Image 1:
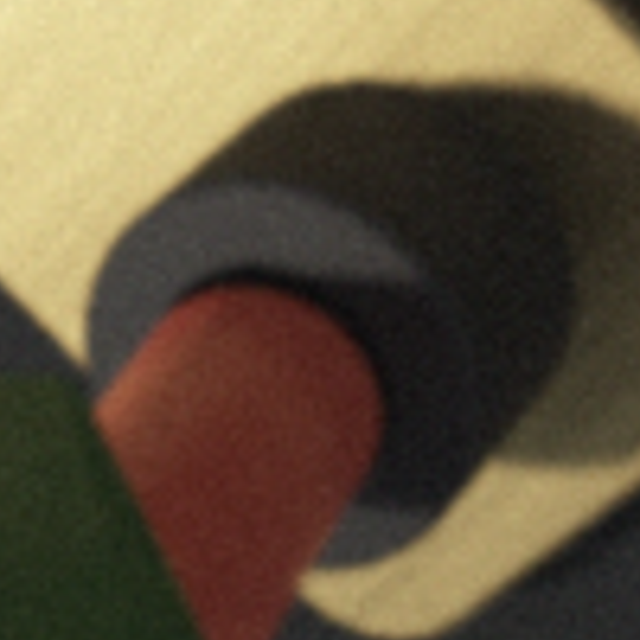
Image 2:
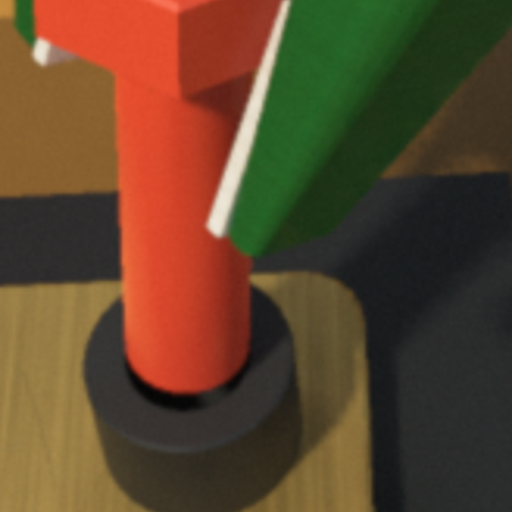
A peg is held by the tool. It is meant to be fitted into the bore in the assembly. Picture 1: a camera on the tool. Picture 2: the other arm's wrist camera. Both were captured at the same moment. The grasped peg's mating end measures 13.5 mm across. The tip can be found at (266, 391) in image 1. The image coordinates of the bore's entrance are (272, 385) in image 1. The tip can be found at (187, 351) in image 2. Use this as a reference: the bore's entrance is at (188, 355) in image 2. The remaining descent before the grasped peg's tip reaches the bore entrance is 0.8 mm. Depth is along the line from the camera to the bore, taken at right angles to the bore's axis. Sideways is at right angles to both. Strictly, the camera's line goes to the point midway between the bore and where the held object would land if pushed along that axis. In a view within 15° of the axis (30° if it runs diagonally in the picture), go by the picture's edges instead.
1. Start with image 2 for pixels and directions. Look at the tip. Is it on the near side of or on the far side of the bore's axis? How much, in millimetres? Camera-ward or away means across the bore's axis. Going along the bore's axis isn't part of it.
0.0 mm

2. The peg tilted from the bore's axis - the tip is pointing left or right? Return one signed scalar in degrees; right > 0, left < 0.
-6

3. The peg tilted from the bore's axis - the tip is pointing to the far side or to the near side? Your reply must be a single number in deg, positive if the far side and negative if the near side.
-4

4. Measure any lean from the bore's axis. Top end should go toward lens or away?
toward

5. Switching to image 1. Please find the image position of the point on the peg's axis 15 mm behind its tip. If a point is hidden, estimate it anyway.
(179, 525)

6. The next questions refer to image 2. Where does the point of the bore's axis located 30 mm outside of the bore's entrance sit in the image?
(157, 191)

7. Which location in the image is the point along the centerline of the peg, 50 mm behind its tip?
(184, 24)

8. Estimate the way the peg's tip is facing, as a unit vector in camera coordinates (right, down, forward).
[-0.04, 0.75, 0.66]

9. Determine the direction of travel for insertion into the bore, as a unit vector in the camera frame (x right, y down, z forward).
[0.06, 0.70, 0.72]

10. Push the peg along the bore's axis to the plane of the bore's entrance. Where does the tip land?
(188, 355)

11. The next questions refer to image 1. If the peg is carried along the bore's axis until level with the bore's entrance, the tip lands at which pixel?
(272, 385)
